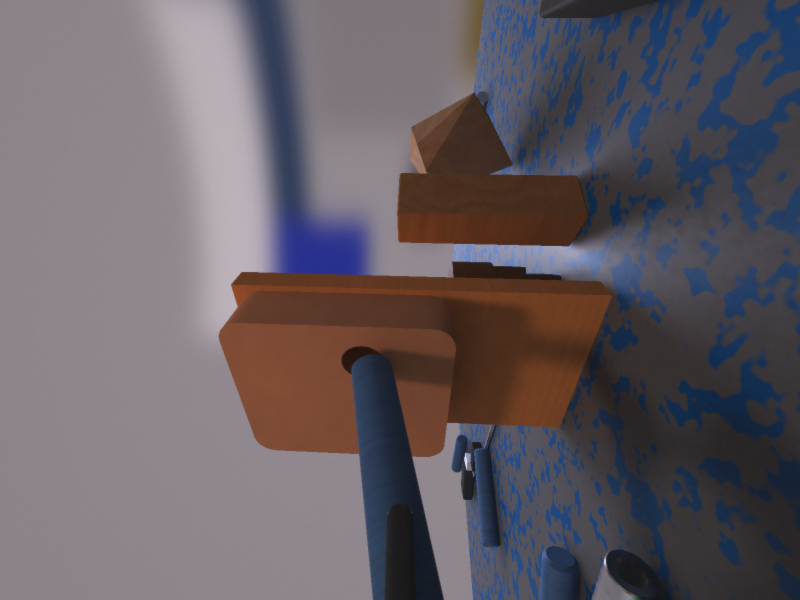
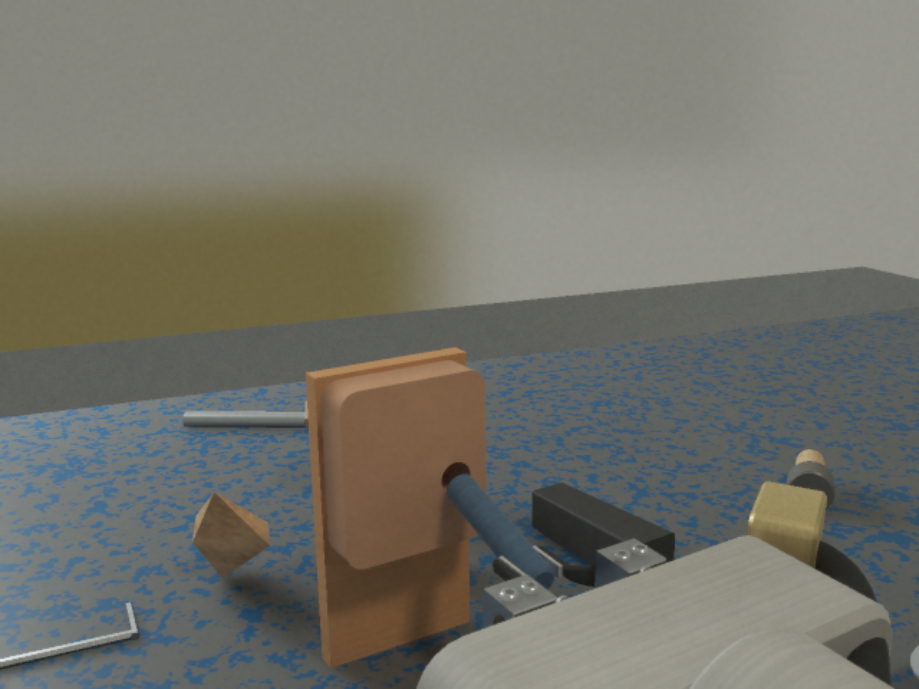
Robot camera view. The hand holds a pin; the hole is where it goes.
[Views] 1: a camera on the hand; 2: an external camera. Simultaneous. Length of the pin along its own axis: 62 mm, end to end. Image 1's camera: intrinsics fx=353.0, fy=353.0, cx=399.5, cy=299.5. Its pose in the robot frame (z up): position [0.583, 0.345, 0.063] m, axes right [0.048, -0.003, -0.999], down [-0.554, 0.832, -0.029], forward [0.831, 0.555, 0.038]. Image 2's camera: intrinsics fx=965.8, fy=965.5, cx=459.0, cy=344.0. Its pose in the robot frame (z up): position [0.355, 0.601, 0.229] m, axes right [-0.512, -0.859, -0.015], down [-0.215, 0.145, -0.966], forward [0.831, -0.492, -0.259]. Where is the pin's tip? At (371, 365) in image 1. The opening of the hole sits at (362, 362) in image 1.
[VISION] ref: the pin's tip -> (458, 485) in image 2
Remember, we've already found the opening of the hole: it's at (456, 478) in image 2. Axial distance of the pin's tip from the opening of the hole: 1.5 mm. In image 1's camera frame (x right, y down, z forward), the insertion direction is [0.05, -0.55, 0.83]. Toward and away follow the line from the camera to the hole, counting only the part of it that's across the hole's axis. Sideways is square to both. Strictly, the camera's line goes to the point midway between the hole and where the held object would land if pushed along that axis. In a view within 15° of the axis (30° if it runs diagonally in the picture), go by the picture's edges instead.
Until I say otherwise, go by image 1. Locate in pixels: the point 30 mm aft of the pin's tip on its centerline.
(385, 457)

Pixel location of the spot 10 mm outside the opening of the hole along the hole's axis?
(358, 387)

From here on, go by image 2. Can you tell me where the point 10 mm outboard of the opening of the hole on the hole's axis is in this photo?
(469, 486)

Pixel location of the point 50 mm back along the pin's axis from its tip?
(523, 562)

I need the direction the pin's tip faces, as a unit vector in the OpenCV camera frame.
[-0.47, -0.43, 0.77]

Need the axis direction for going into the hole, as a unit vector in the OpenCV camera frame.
[-0.51, -0.21, 0.83]

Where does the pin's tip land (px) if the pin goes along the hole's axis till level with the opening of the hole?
(456, 484)

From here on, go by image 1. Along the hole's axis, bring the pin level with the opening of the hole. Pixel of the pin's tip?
(371, 362)

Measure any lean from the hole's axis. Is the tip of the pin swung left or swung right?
It's swung left.

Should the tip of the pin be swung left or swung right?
It should be swung right.

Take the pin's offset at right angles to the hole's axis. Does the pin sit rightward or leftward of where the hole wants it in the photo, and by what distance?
Rightward, 2.7 mm
